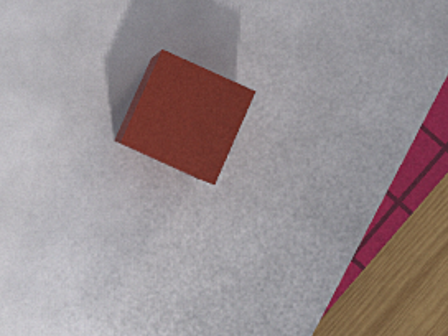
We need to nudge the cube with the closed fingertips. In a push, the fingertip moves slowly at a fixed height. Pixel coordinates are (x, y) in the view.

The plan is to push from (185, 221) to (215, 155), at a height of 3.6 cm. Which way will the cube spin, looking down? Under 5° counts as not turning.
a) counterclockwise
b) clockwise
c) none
a

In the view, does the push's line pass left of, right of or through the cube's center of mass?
Right of it
